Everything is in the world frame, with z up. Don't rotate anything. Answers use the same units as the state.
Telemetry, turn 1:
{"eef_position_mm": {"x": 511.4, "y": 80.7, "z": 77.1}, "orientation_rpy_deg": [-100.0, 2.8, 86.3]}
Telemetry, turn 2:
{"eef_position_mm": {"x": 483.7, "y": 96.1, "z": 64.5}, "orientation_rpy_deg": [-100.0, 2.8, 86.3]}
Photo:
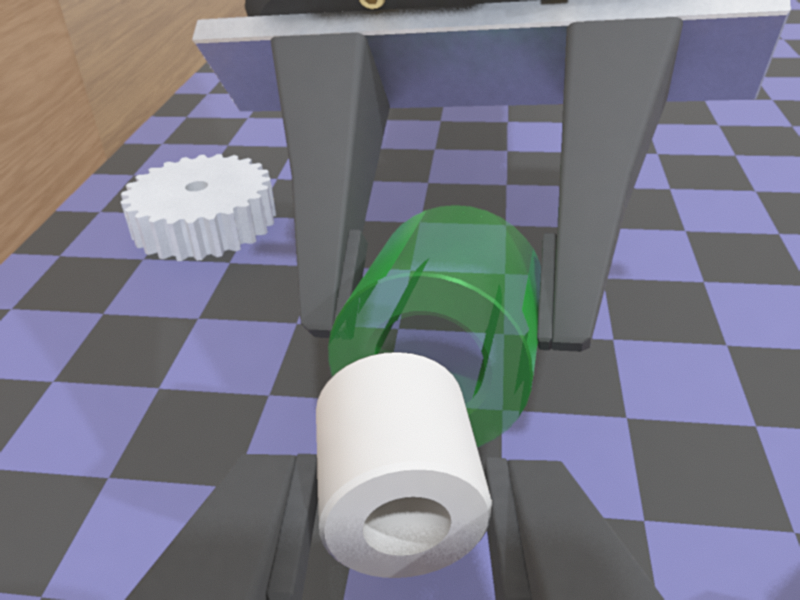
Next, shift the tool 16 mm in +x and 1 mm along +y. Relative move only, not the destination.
{"x": 16.0, "y": 1.0, "z": 0.0}
